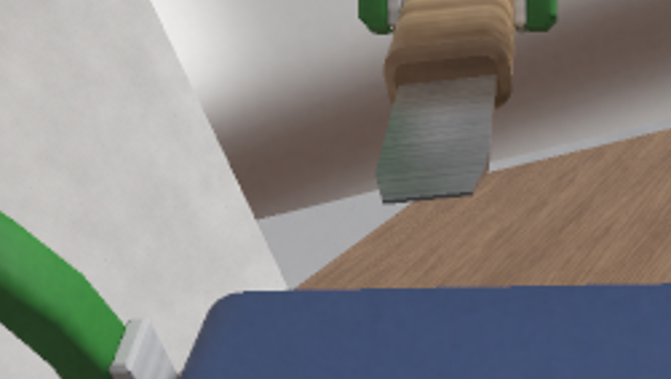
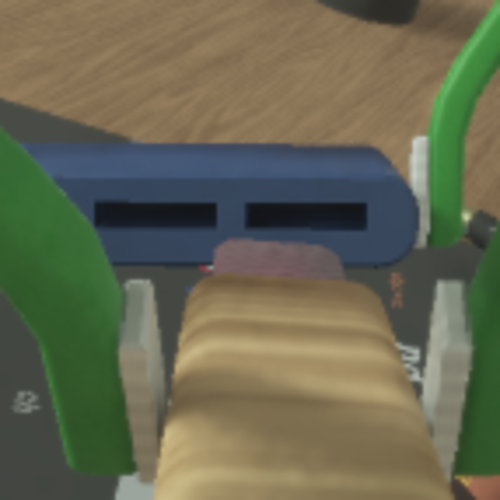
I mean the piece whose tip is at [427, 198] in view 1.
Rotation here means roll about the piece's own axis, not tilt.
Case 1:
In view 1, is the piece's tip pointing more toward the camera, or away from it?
Toward
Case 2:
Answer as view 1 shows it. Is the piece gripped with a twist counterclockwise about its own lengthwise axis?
Yes
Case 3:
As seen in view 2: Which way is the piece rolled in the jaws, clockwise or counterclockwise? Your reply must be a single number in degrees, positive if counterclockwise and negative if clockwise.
-5
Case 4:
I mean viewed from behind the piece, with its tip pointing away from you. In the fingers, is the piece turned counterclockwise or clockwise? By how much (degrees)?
5 deg clockwise
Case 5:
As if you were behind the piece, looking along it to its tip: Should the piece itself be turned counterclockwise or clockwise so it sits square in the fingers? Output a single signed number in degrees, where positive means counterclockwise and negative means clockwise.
+5
